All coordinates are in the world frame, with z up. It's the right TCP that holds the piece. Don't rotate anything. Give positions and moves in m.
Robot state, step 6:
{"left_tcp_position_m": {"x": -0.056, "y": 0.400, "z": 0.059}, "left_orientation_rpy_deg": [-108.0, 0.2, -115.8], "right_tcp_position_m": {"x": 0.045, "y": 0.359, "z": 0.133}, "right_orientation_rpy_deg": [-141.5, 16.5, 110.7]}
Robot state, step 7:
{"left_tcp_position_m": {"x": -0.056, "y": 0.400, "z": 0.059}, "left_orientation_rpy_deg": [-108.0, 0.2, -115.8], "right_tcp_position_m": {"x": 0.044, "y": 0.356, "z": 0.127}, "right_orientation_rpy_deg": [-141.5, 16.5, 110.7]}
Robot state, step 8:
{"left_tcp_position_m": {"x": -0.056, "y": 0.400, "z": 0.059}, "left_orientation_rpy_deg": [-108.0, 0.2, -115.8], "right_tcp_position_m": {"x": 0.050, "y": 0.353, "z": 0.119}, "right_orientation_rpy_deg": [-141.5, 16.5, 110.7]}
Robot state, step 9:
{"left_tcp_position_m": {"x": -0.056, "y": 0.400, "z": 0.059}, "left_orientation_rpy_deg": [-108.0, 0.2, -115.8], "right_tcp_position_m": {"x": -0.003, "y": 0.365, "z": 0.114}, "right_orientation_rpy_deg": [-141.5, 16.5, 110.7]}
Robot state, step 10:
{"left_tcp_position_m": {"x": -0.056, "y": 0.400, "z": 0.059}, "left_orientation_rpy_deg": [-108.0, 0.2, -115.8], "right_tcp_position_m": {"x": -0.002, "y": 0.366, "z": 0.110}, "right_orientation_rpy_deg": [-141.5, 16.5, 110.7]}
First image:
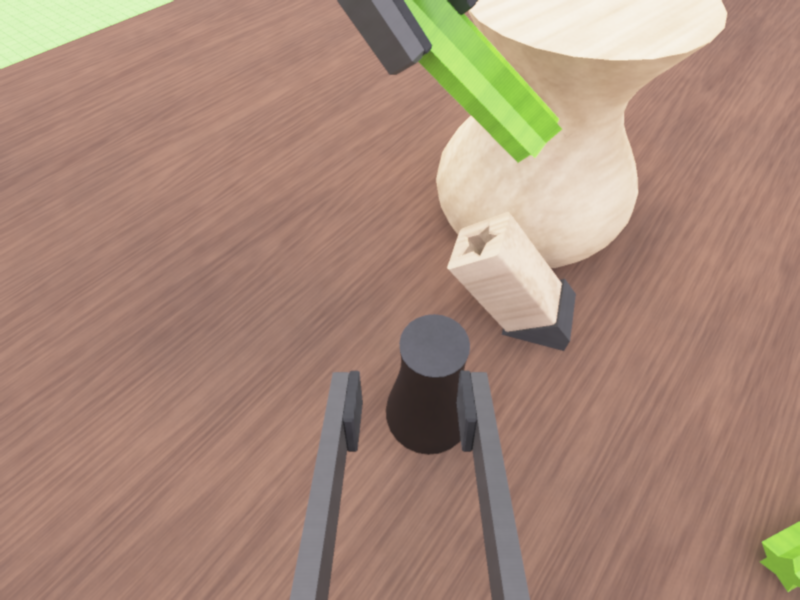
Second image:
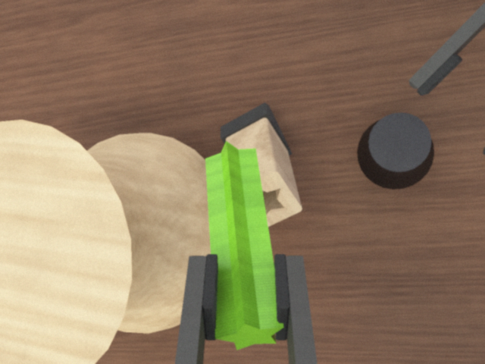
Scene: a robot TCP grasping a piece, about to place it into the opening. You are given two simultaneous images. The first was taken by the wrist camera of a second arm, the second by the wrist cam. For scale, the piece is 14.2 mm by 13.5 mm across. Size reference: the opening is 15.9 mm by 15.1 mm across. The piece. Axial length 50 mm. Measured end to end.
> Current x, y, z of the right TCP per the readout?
{"x": -0.002, "y": 0.366, "z": 0.110}
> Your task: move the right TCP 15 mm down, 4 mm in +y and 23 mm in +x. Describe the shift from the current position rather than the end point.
{"x": 0.023, "y": 0.004, "z": -0.015}
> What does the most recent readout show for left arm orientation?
[-108.0, 0.2, -115.8]
